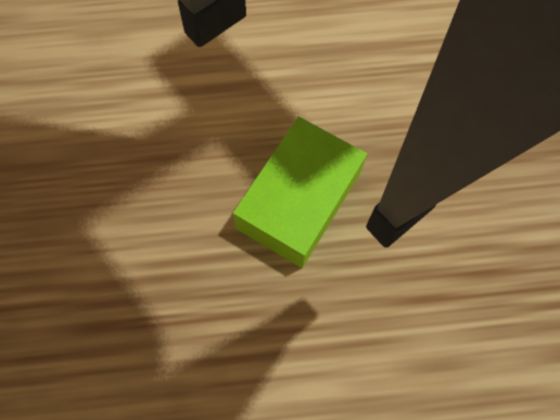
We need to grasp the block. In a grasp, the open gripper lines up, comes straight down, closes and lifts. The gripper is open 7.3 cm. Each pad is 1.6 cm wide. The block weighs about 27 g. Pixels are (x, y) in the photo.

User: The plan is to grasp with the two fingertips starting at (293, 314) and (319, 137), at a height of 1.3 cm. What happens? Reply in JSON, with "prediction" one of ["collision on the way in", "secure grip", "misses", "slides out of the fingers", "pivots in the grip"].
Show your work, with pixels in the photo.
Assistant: Way in: a finger hits the block at (299, 124).
Answer: {"prediction": "collision on the way in"}
